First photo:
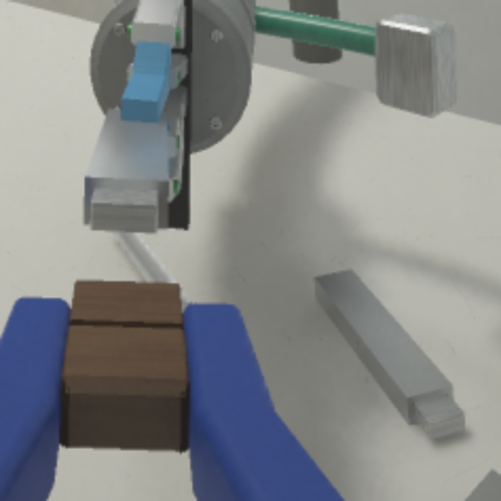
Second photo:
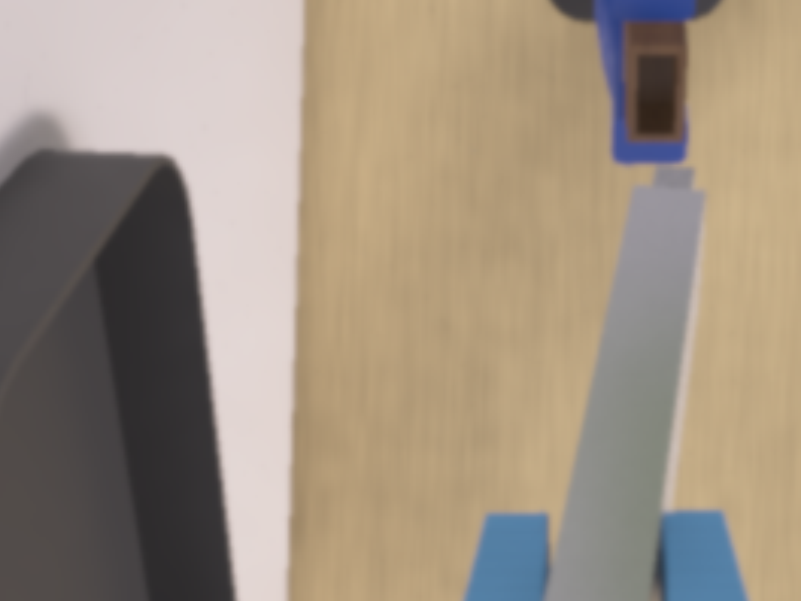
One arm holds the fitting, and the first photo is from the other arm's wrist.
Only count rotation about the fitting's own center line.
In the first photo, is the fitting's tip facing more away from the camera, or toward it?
Toward
